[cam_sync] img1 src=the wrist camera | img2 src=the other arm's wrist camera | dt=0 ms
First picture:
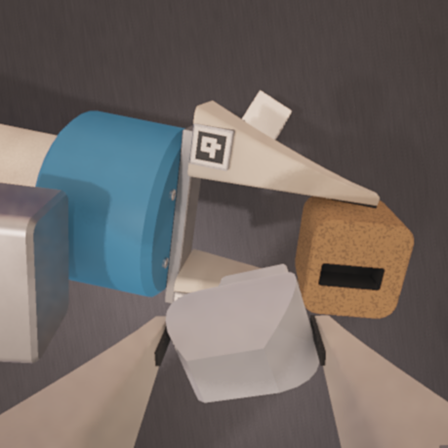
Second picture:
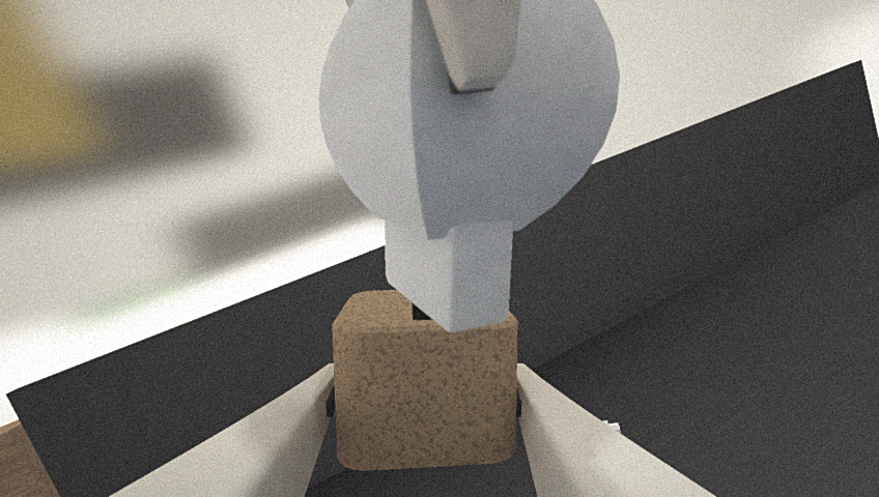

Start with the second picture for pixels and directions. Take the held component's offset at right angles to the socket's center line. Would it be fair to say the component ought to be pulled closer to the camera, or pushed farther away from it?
pushed

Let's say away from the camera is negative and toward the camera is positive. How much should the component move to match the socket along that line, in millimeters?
-42 mm

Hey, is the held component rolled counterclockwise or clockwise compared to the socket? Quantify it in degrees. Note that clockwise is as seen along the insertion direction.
Counterclockwise, 23°

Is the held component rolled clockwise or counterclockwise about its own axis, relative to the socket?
Counterclockwise

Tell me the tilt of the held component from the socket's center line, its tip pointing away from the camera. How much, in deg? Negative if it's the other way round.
8

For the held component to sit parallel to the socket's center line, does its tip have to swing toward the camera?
Yes

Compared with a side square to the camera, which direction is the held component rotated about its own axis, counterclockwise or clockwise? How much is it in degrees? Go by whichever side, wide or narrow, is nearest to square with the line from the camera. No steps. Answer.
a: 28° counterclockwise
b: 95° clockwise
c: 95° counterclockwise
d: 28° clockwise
a

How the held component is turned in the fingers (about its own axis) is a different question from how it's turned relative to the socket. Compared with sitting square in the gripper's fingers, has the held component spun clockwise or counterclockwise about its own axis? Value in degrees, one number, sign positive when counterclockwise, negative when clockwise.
17

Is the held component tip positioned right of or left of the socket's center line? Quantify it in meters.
Right, 0.002 m

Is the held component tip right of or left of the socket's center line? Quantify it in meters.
Right, 0.002 m
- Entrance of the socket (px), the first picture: [351, 277]
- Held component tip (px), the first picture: [257, 280]
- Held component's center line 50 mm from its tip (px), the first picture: [233, 372]
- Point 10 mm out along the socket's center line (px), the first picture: [357, 289]
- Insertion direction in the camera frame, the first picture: [-0.01, -0.36, 0.93]
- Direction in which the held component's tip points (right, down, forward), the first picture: [0.13, -0.35, 0.93]
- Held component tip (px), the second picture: [439, 298]
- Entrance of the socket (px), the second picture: [432, 305]
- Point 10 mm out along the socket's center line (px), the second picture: [431, 270]
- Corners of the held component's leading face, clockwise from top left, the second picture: [387, 281], [431, 274], [506, 320], [449, 333]
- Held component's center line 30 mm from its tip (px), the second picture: [440, 119]
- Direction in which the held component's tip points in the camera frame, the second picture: [-0.01, 0.97, 0.24]
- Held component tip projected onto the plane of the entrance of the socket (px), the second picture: [439, 363]
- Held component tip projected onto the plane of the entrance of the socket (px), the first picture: [257, 266]

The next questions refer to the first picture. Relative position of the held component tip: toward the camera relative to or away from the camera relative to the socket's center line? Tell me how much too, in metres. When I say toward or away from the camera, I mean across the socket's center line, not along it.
Toward, 0.016 m

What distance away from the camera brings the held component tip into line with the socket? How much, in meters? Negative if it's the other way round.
0.016
